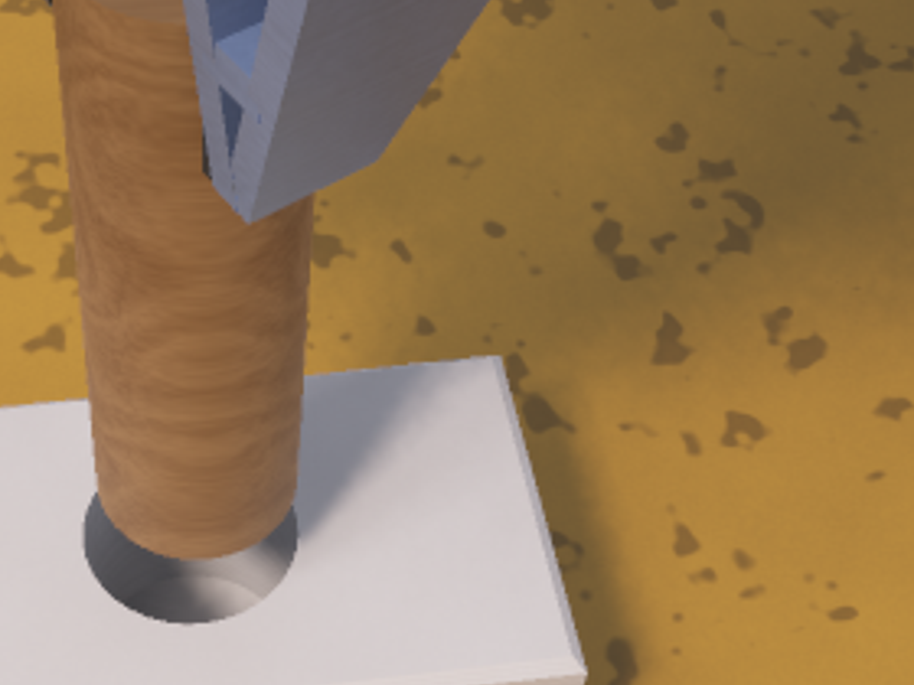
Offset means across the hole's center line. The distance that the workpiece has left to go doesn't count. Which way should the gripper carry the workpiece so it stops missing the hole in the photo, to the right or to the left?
It should carry it to the left.
